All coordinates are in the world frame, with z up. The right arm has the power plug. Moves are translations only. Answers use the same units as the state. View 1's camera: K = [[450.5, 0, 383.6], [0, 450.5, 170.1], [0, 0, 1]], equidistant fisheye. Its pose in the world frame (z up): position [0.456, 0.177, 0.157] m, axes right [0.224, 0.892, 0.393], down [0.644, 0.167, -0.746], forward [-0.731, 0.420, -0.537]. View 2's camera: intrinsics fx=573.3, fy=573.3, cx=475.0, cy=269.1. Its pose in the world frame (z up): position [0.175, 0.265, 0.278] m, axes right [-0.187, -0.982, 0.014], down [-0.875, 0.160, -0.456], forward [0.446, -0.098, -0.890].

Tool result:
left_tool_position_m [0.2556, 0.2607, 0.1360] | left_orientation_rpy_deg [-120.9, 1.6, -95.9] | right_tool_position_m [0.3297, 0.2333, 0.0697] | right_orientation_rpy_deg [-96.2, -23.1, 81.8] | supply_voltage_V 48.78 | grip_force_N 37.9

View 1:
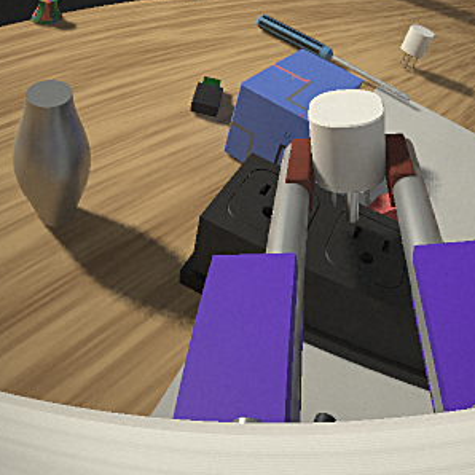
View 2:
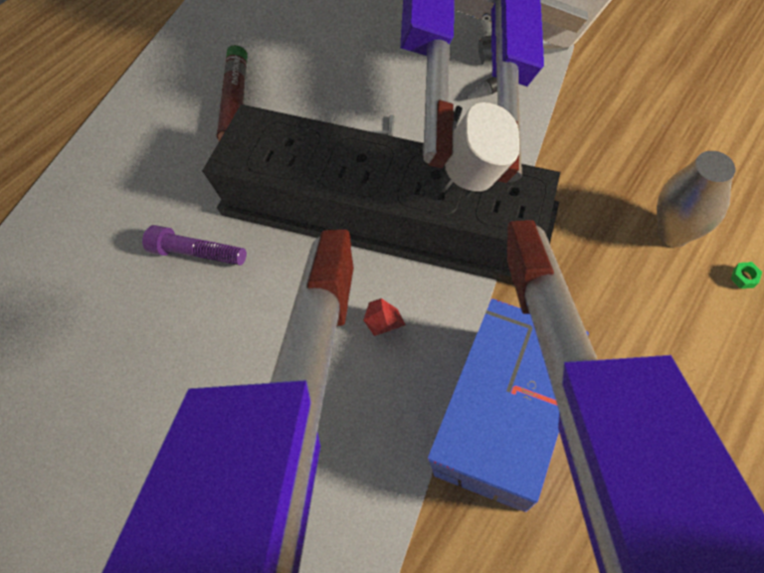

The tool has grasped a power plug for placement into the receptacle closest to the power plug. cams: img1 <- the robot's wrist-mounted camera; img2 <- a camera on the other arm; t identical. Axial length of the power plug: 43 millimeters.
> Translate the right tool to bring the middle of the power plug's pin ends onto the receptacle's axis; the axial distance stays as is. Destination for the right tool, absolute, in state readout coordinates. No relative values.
[0.3376, 0.2434, 0.0697]
